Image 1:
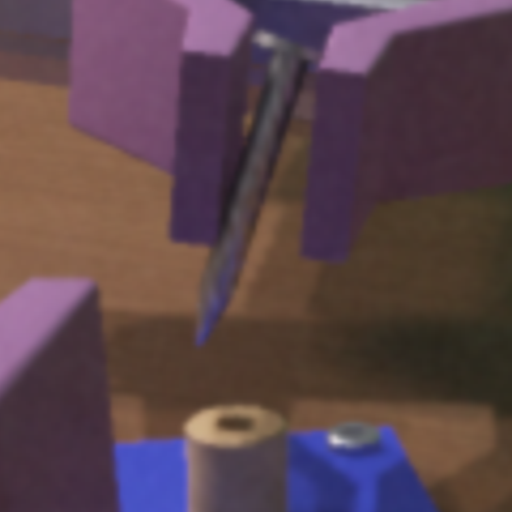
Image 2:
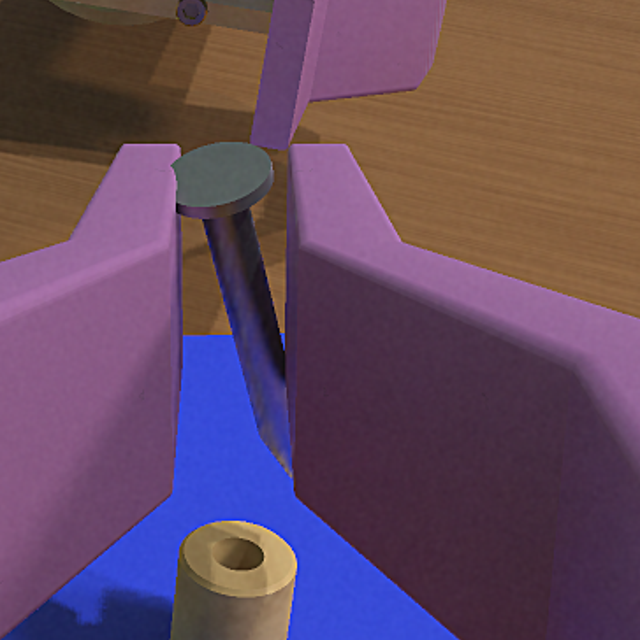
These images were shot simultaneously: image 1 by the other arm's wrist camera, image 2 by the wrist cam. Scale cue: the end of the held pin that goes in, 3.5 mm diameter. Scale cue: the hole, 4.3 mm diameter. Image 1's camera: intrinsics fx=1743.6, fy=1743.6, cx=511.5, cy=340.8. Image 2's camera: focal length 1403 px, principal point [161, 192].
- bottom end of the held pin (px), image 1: [198, 345]
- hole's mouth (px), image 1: [237, 423]
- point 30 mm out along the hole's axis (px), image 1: [234, 116]
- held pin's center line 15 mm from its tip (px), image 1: [247, 194]
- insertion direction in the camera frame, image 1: [-0.04, 0.94, 0.32]
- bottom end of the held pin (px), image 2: [292, 475]
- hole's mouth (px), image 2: [238, 553]
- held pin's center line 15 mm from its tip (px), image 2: [256, 335]
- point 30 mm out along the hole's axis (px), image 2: [277, 221]
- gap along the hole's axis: 7.9 mm
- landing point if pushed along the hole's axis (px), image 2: [281, 556]
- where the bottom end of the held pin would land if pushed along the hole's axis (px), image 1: [199, 422]

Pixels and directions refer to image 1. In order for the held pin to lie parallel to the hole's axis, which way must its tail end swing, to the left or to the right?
left

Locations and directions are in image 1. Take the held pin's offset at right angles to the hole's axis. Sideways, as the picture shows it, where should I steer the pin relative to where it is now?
Further right

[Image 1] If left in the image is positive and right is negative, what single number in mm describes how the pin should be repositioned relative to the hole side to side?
-3.5 mm

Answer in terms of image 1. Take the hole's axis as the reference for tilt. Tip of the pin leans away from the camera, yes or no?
No

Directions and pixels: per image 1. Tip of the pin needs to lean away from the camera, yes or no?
Yes
